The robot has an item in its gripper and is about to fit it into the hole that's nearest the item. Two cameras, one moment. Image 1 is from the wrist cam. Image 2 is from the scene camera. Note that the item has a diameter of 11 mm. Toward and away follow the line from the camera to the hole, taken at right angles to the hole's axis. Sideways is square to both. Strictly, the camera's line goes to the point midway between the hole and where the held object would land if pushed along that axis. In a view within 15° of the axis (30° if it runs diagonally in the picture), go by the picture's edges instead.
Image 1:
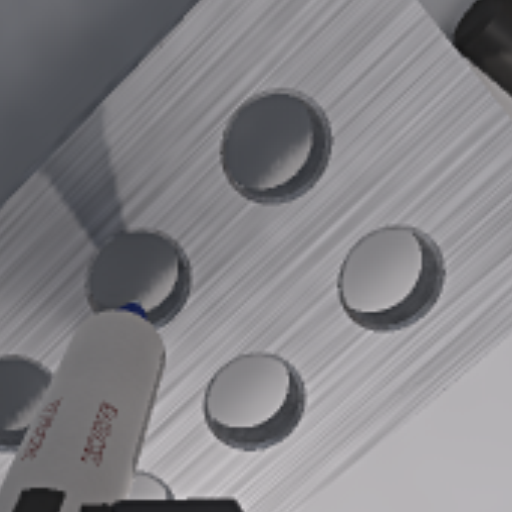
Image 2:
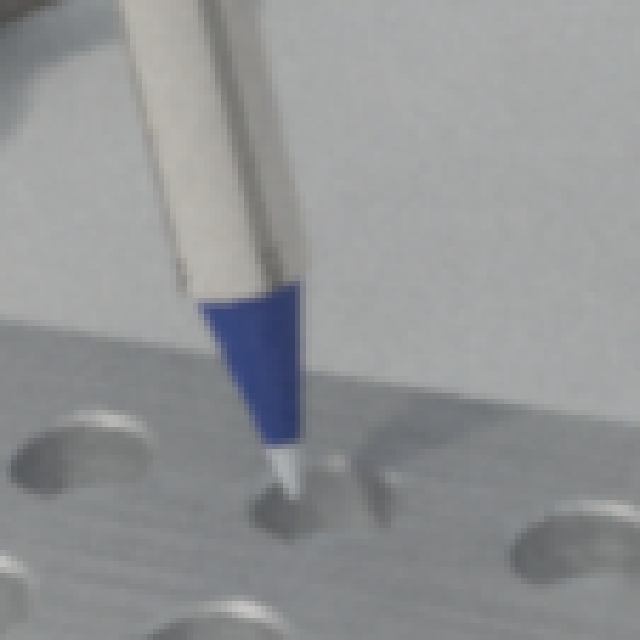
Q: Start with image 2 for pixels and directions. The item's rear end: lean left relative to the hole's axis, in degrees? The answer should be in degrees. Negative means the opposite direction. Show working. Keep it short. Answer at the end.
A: Leading end at [295, 494]
30 mm back along its center line: [218, 153]
If it were straight, that would be at [269, 175]
The difference has a component of 49.7 px left
At about 12.71 px/mm, that's 49.7 / 12.71 = 3.9 mm
Its rear end leans asin(3.9 / 30) = 7° that way, so its leading end points right
=> +7

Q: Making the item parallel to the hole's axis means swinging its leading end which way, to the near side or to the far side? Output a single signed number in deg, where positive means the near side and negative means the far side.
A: -11
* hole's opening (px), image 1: [138, 281]
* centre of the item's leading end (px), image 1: [136, 303]
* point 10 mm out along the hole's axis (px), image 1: [147, 301]
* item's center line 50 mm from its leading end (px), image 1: [74, 471]
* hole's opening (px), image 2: [326, 499]
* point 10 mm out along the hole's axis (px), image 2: [318, 396]
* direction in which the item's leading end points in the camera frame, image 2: [0.20, 0.92, 0.34]
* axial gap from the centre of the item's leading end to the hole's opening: 1.2 mm
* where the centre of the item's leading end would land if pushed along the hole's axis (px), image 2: [296, 506]
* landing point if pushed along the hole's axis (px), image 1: [135, 301]
